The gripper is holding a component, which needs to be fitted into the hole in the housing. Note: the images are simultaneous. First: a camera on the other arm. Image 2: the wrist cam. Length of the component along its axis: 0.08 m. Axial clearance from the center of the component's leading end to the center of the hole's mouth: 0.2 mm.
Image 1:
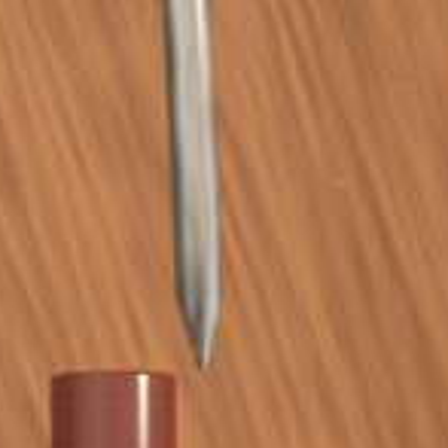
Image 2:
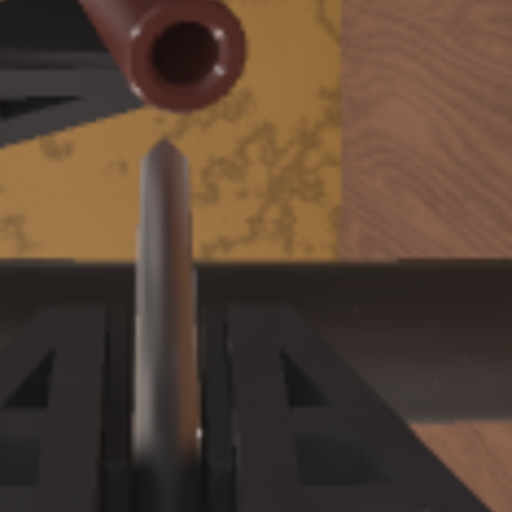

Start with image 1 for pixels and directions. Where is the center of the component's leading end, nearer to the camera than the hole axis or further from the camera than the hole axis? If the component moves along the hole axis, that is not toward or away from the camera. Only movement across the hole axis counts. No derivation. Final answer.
Nearer
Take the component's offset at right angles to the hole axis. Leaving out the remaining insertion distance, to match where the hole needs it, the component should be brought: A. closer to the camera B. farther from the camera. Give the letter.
B
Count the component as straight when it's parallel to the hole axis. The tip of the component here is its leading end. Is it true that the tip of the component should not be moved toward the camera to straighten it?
No
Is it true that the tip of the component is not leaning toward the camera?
Yes
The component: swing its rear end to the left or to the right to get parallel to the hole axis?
Right
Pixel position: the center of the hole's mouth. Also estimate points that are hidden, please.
(113, 373)
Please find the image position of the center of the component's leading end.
(202, 369)
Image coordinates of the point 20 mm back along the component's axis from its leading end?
(192, 135)
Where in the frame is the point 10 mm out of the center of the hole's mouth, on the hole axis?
(112, 260)
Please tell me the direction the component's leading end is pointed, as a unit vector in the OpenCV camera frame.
[0.05, 0.97, 0.22]
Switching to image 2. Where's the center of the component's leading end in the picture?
(164, 140)
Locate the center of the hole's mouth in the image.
(187, 56)
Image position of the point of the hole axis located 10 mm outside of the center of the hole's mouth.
(217, 99)
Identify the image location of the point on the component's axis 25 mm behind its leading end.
(165, 263)
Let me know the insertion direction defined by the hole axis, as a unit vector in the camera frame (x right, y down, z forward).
[-0.26, -0.37, 0.89]
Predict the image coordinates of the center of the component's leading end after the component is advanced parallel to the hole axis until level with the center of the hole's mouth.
(164, 139)
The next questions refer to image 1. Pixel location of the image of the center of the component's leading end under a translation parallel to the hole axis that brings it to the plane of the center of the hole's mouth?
(202, 371)
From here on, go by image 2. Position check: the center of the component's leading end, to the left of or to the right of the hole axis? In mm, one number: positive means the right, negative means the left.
-2.2
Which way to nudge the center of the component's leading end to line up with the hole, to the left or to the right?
Right
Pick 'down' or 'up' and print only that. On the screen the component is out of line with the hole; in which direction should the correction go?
up
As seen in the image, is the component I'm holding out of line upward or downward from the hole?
downward
